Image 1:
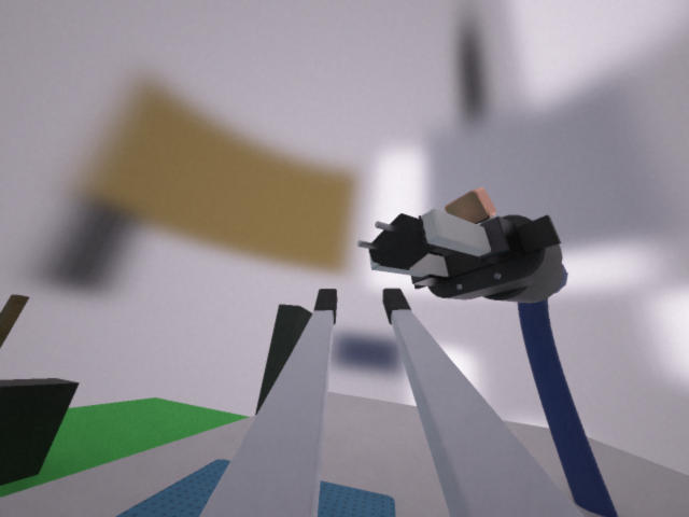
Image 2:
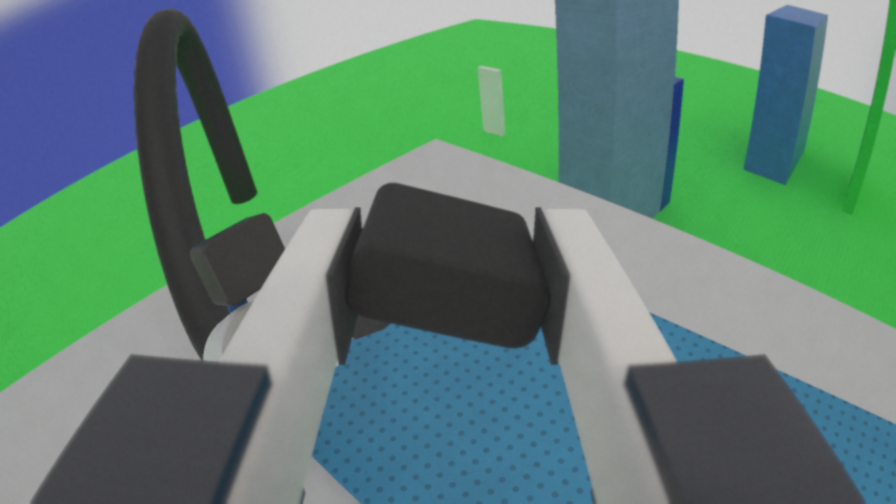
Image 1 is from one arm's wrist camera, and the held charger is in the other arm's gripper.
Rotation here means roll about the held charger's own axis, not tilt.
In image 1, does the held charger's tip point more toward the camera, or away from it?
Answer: Toward
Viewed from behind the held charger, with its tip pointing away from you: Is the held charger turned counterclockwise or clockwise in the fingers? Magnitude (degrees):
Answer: Clockwise, 14.8°
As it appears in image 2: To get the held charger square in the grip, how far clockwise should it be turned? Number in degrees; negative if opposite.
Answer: -14.8
